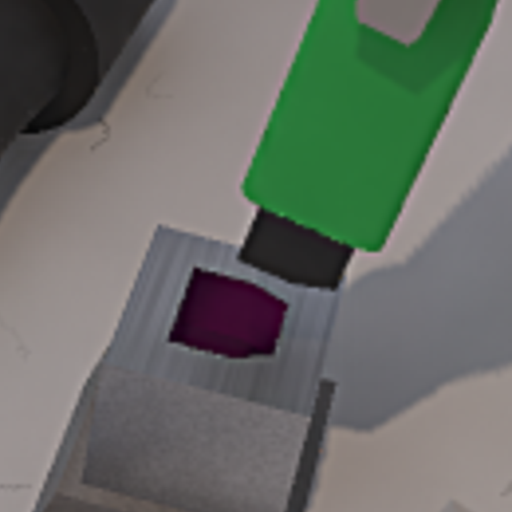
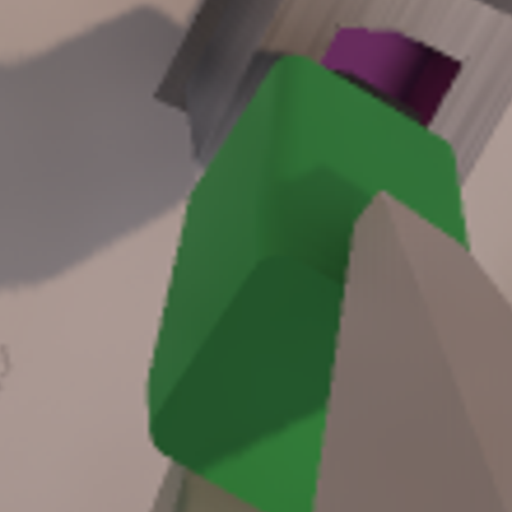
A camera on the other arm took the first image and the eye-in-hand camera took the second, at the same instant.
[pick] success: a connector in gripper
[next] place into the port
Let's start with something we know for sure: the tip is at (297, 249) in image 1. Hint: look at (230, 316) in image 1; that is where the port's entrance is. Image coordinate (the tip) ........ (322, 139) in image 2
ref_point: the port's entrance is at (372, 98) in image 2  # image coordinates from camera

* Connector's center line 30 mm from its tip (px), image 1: (384, 52)
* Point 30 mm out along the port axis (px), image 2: (428, 231)
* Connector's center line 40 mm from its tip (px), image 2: (314, 345)
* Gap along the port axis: 11.0 mm
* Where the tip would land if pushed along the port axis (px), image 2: (308, 96)
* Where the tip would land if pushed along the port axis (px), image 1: (280, 315)

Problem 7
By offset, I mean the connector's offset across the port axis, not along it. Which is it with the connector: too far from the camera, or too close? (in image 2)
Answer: Too close to the camera, 2.6 mm.

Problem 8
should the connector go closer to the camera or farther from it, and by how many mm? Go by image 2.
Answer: farther from the camera, 2.6 mm

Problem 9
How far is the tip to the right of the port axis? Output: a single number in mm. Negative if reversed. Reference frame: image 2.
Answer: -5.7

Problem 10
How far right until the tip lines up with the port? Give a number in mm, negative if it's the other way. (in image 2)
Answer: 5.7

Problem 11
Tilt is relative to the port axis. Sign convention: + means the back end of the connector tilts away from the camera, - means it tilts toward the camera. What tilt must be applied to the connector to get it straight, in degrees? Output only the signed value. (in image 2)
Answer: +4

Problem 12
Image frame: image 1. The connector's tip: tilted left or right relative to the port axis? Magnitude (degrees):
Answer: Left, 8°

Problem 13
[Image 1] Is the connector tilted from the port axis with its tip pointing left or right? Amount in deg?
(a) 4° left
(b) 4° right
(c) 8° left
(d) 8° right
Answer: c

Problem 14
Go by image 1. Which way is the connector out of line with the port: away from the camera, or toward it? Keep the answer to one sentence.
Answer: It is out of line away from the camera.

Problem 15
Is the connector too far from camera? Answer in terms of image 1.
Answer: Yes
